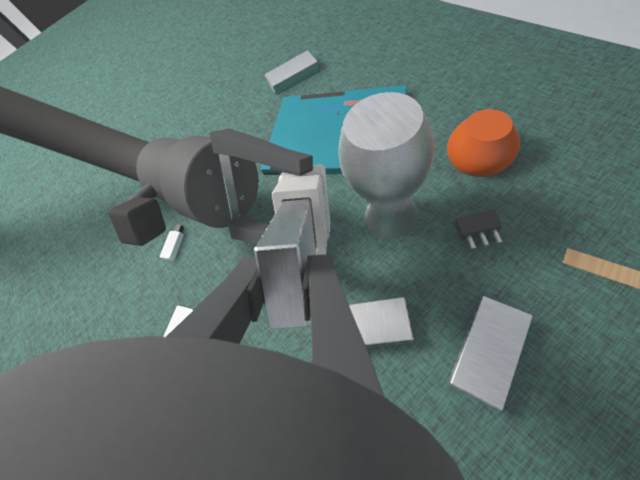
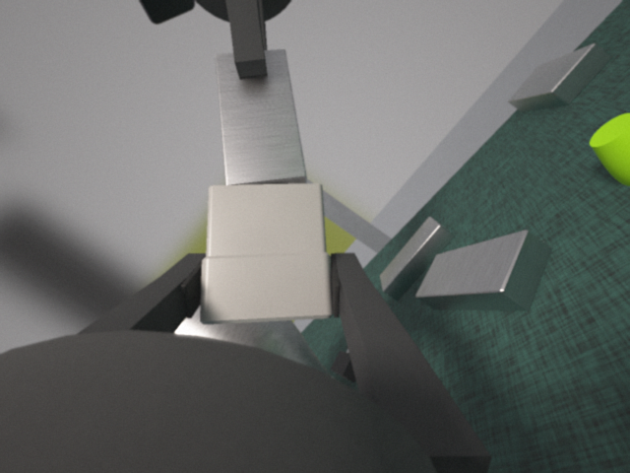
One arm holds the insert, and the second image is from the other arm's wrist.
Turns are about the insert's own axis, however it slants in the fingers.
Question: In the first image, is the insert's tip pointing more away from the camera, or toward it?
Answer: Away
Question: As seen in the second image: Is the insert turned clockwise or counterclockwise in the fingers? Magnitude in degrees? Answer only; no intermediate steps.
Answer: 3 degrees clockwise
